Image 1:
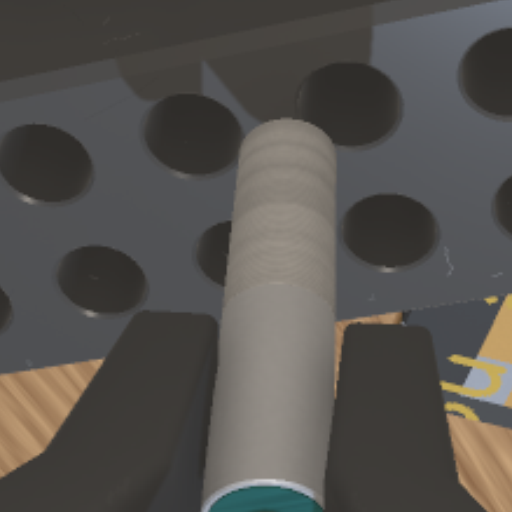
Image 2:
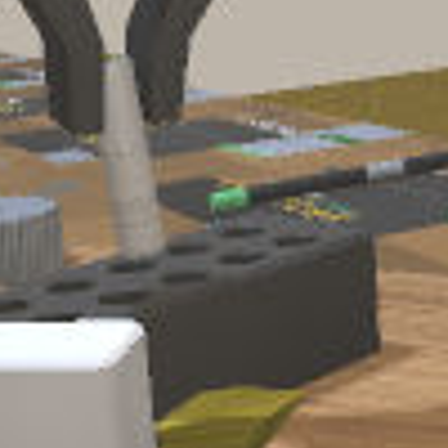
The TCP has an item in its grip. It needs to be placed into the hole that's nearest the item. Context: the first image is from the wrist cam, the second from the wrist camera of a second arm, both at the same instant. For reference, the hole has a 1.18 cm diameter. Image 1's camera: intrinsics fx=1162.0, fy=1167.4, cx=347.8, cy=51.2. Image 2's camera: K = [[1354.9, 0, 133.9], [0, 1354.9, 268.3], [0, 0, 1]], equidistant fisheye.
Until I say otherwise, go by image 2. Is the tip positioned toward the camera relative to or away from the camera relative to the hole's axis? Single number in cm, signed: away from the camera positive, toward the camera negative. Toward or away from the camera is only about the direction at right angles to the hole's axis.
+0.27
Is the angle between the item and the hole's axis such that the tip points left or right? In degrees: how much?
right, 5°
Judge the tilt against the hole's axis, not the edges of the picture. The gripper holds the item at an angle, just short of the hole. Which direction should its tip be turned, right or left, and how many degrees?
Left, 5 degrees
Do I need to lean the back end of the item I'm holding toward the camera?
Yes.
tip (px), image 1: (288, 154)
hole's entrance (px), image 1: (348, 107)
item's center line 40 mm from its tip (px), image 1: (269, 478)
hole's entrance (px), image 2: (123, 297)
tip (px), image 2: (143, 252)
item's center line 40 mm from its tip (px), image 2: (110, 77)
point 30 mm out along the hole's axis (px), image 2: (109, 166)
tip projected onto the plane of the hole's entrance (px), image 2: (147, 291)
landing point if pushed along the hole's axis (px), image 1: (295, 107)
